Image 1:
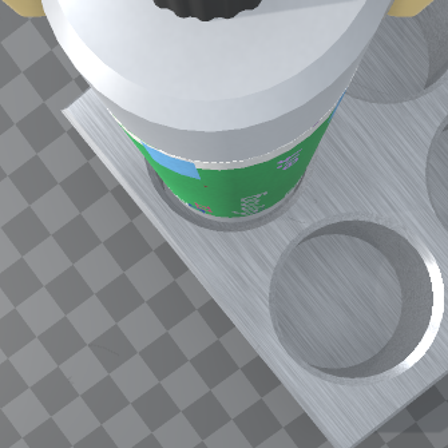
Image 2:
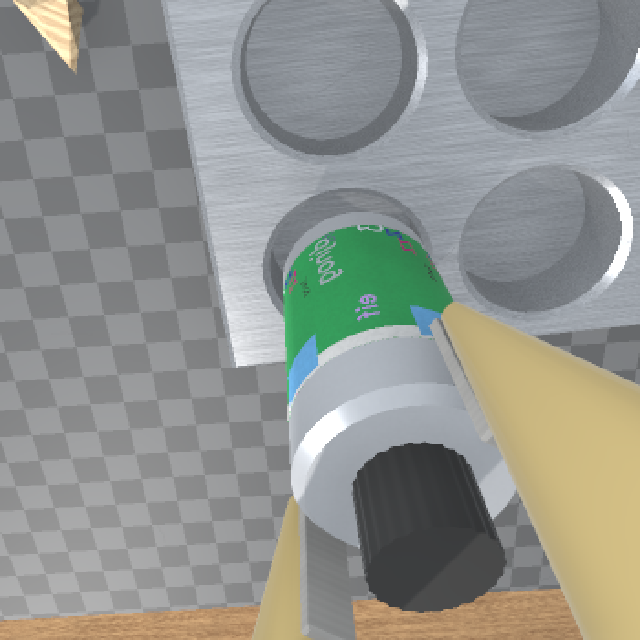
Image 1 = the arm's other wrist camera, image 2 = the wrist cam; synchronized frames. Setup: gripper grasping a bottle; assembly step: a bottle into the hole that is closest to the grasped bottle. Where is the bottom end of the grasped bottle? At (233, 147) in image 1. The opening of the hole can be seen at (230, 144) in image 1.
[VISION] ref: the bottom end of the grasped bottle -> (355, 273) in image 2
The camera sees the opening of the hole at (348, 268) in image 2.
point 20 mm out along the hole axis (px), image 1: (232, 97)
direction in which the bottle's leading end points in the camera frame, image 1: [0.07, -0.09, 0.99]
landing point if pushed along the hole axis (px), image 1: (232, 150)

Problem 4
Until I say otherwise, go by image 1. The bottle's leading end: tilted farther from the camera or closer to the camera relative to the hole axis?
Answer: farther

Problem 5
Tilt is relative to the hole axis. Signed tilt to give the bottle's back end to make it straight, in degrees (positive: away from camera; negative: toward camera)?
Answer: +4°
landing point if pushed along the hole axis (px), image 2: (354, 270)

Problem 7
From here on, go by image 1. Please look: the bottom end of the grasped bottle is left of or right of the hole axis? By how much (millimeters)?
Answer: right, 0.6 mm

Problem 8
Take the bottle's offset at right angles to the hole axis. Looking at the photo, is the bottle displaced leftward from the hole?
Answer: No
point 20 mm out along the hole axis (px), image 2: (358, 311)

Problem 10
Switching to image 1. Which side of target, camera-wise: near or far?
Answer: Near.

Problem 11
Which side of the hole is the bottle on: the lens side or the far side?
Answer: the lens side
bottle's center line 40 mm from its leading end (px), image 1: (223, 40)

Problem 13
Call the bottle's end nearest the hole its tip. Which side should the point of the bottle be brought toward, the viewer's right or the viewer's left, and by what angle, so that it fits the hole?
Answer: The viewer's left, 3°

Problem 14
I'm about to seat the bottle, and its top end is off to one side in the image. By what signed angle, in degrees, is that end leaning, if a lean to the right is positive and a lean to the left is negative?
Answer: -3°

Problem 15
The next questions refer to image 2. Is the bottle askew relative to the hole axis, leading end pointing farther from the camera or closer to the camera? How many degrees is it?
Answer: closer, 5°

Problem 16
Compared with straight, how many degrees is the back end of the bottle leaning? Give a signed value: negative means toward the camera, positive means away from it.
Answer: +5°
